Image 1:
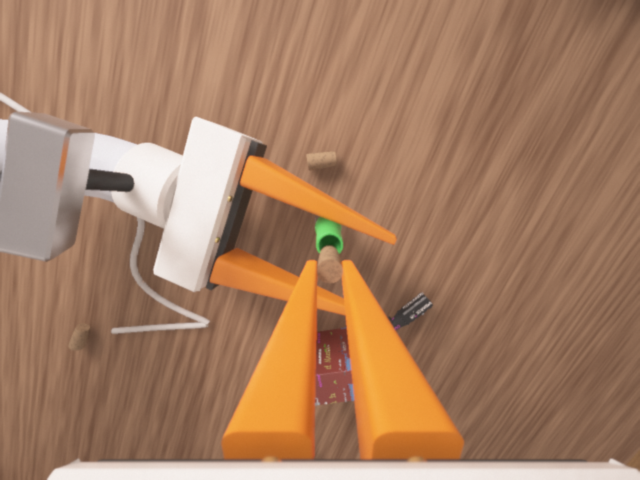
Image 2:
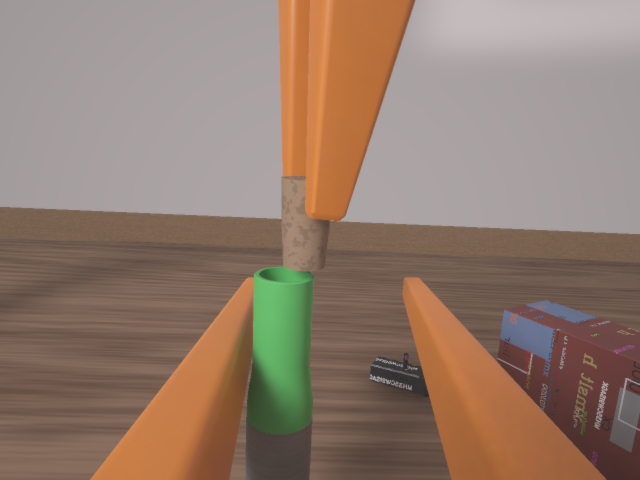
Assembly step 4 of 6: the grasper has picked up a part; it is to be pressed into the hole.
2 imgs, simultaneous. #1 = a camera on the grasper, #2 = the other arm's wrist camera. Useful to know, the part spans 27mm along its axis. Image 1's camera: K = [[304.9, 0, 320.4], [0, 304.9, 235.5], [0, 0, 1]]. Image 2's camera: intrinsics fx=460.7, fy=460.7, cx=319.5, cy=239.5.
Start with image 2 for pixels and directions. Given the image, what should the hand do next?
Shift the part 5.9 mm left and 1.6 mm closer to the camera. Then guide it straight in.
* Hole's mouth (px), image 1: [329, 245]
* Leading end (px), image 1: [329, 255]
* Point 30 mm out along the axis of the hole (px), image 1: [331, 262]
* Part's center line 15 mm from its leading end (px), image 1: [329, 263]
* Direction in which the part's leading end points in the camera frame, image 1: [0.01, -0.30, 0.95]
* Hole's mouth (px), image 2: [284, 274]
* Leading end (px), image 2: [303, 265]
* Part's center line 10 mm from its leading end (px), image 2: [305, 233]
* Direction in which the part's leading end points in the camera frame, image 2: [-0.05, 0.97, 0.22]
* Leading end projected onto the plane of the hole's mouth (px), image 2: [303, 273]
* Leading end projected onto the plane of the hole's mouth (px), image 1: [329, 253]
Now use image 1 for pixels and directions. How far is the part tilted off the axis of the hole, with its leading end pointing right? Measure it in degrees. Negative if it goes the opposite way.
0.8
